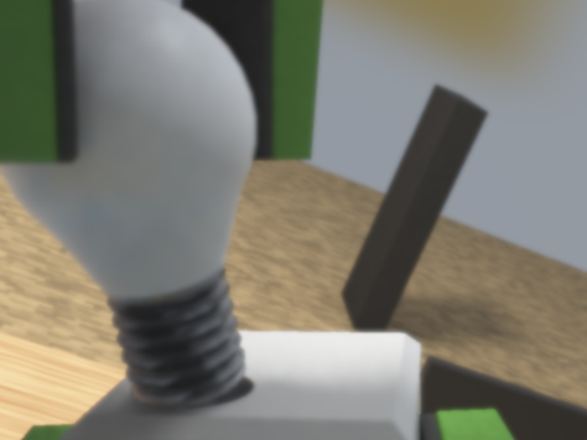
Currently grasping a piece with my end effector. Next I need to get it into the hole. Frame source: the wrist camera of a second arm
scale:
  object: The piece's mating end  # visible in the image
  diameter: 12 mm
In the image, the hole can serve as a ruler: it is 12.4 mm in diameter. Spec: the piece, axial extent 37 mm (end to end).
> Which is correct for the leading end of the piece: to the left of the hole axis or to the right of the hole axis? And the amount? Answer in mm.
0 mm
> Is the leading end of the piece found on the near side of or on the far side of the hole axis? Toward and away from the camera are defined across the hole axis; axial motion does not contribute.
Near side
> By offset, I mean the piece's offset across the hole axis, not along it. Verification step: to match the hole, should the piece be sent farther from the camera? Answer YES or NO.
YES
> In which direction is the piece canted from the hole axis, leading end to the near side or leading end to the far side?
Far side
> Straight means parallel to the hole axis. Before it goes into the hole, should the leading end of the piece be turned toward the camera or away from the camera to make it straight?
toward
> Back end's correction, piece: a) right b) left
a
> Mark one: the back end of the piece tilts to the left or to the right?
left
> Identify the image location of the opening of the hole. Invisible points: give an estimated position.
(194, 388)
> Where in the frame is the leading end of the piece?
(190, 380)
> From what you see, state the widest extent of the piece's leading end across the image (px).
116
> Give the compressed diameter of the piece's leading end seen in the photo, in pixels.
52
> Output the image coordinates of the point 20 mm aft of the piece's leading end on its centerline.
(143, 191)
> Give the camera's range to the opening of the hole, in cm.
9.3 cm
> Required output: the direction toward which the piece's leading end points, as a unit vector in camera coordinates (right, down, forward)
[0.16, 0.91, 0.39]
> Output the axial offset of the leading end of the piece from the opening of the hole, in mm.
1
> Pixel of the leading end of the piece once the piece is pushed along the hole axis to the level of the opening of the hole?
(191, 393)
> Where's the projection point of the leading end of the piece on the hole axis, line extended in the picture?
(193, 375)
